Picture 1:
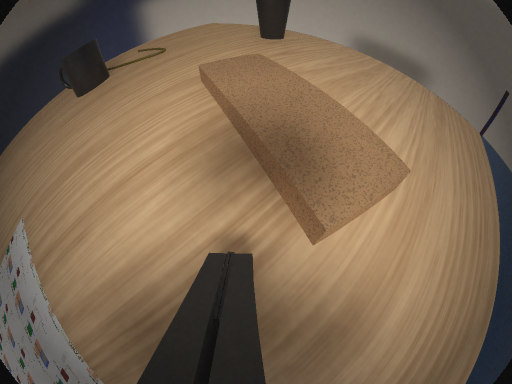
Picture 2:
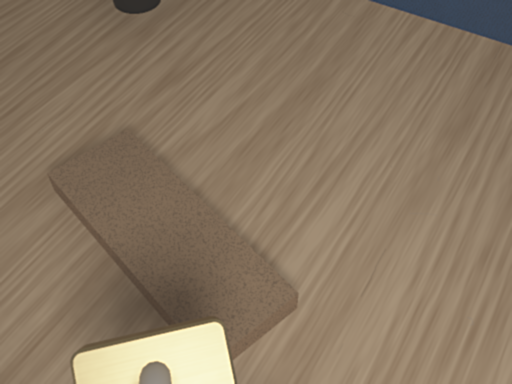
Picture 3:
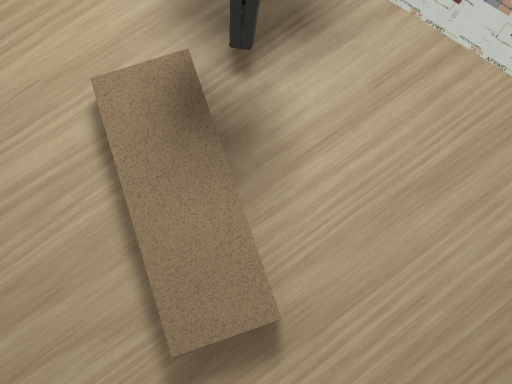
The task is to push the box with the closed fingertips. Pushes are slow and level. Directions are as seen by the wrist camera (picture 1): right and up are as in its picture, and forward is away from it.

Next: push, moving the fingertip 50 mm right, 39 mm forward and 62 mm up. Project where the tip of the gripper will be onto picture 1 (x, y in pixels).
(320, 142)

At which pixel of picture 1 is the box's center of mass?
(275, 102)

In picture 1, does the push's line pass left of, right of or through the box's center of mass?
Right of it

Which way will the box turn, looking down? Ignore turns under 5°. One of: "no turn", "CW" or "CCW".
CCW
